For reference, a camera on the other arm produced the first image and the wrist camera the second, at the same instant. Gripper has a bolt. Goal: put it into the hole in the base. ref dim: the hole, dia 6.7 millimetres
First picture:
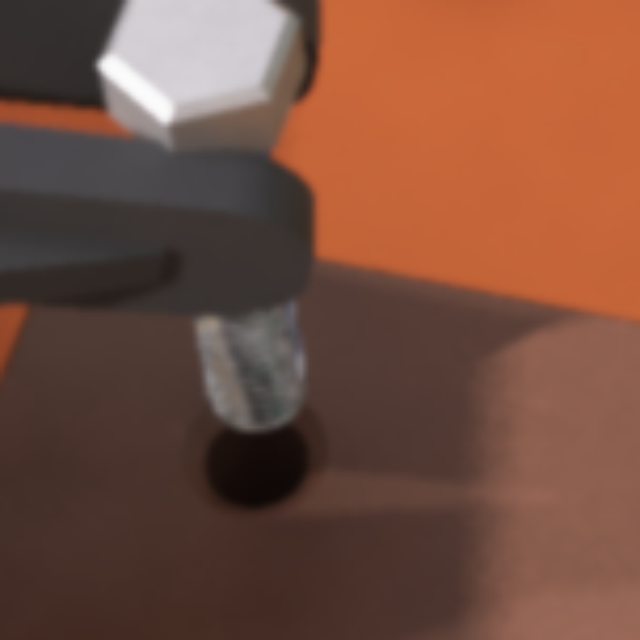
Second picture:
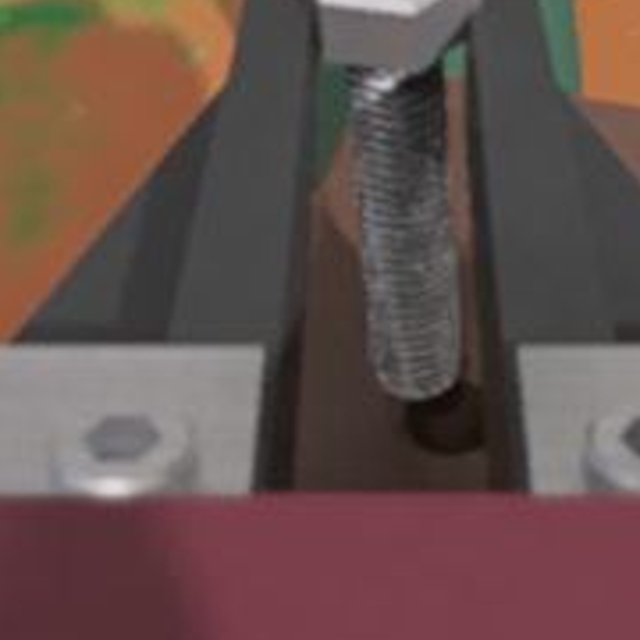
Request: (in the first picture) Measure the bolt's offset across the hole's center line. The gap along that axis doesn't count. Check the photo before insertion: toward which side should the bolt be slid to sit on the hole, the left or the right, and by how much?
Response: The left, 1.0 mm

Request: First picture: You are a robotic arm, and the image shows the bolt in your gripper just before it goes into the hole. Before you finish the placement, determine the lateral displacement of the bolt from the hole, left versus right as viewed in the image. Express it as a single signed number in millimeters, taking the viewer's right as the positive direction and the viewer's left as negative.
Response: +1.0 mm

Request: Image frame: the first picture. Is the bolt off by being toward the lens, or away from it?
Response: Away from the lens, 2.2 mm.

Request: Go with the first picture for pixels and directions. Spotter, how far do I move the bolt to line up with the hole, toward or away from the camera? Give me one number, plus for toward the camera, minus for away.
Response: +2.2 mm

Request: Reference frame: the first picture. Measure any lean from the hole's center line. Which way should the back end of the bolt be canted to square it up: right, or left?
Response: It should be canted left.
